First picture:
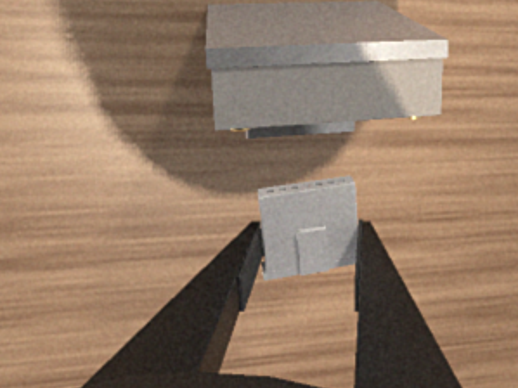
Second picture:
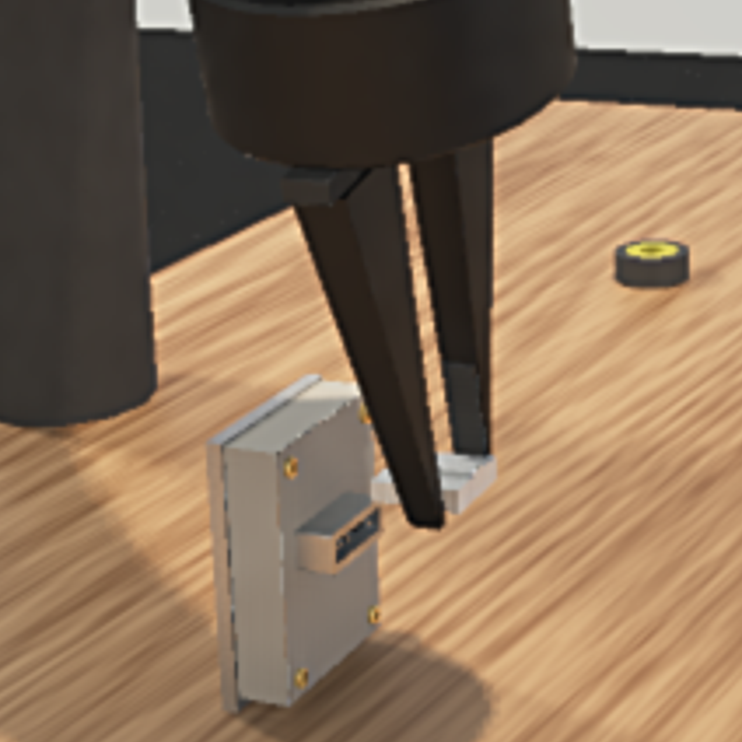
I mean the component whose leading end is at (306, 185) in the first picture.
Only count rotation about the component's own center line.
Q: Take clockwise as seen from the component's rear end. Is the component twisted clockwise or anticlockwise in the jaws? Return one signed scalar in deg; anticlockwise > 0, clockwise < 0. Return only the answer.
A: -14
